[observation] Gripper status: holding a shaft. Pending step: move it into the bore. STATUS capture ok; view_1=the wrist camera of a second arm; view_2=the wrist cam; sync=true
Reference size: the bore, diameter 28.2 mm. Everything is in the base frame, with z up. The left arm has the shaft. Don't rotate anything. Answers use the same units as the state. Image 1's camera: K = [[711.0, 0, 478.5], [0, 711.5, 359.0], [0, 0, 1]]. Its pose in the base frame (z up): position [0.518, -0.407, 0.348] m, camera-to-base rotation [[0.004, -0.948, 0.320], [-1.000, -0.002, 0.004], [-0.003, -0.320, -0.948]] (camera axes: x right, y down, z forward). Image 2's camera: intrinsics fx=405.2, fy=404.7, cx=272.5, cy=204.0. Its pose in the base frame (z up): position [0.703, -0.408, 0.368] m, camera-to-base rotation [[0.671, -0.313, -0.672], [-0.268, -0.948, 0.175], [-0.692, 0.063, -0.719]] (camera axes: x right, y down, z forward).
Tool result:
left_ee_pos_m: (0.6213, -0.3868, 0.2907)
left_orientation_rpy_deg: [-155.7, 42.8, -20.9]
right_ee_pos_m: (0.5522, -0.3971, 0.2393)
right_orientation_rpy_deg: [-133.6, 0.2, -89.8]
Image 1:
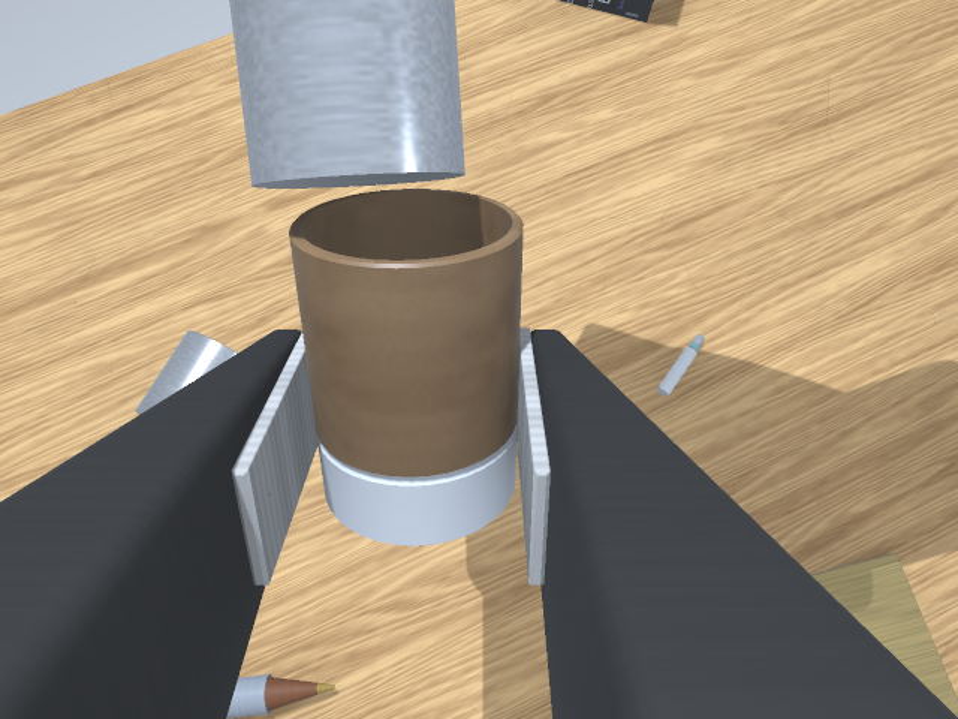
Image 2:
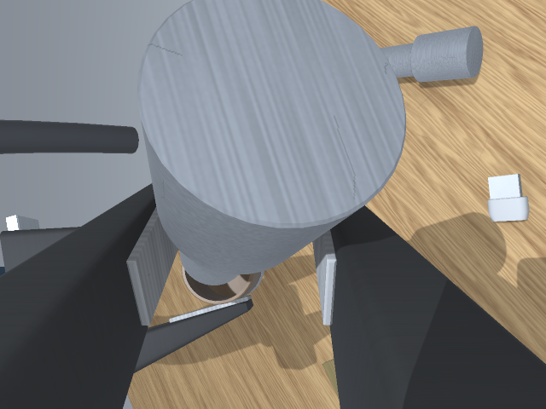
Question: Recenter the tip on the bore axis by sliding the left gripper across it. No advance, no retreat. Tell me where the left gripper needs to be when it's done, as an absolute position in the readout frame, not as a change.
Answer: (0.6203, -0.3928, 0.2916)
